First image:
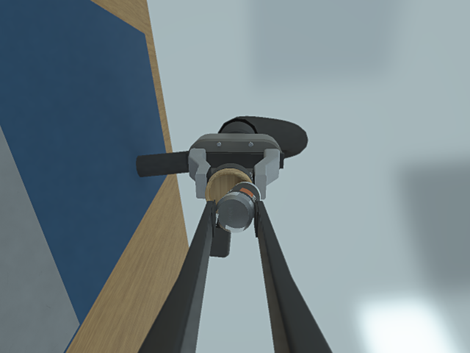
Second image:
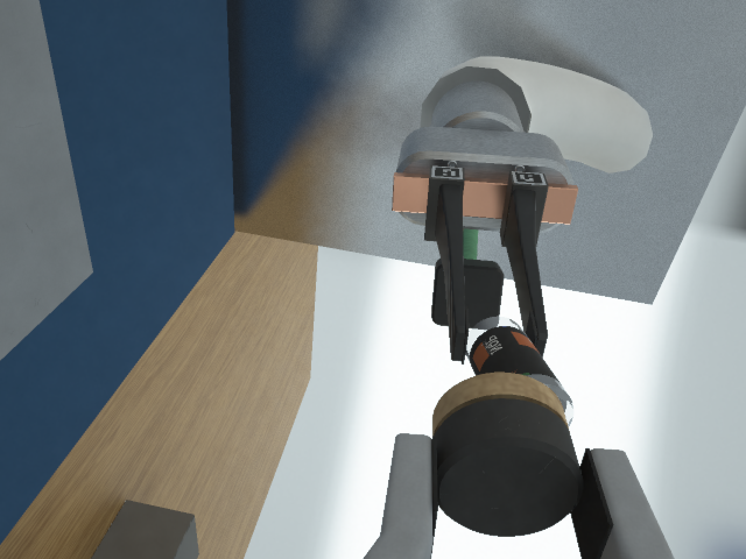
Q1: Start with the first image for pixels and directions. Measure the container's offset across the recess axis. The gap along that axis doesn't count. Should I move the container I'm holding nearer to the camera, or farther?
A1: I should move it farther.

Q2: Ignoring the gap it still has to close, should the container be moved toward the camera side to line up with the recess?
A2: No

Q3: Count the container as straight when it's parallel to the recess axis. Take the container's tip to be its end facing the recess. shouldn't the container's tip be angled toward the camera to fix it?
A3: yes

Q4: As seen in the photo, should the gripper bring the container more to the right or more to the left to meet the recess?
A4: It should bring it more to the left.

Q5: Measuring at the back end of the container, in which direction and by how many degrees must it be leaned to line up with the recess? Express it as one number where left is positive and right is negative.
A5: -10°
